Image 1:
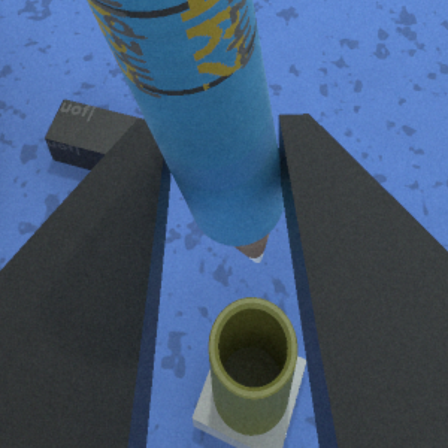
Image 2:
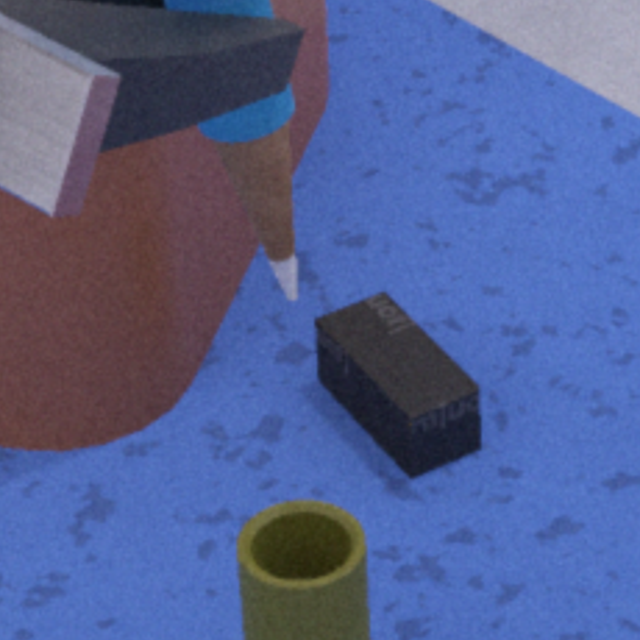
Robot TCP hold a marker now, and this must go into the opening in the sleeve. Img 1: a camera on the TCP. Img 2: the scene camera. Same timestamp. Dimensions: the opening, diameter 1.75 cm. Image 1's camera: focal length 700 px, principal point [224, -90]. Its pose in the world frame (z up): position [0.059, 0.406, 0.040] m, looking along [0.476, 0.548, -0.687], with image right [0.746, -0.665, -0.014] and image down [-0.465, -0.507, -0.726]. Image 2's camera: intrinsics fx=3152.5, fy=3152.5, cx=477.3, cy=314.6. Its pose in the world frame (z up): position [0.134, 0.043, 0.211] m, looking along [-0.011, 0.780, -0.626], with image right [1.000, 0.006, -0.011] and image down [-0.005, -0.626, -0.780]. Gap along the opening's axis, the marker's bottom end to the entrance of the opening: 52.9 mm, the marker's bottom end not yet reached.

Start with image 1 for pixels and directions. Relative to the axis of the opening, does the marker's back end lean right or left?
left

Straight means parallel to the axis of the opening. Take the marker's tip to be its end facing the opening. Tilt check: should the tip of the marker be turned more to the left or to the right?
left

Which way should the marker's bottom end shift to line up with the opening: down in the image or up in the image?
down

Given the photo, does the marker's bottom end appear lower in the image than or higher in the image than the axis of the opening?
higher

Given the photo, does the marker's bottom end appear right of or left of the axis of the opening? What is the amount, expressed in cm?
0.0 cm

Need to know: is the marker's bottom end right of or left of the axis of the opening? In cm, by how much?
0.0 cm
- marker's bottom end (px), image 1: [257, 258]
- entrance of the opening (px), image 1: [253, 345]
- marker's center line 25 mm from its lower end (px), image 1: [244, 218]
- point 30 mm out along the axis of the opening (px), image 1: [255, 304]
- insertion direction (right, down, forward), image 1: [0.01, 0.73, 0.69]
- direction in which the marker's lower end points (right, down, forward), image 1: [0.13, 0.65, 0.75]
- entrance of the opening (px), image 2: [301, 541]
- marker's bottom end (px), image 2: [292, 298]
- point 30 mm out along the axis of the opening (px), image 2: [292, 409]
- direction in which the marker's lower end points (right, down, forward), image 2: [0.16, 0.77, 0.62]
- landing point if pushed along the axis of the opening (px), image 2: [307, 538]
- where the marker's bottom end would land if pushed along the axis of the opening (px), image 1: [253, 339]
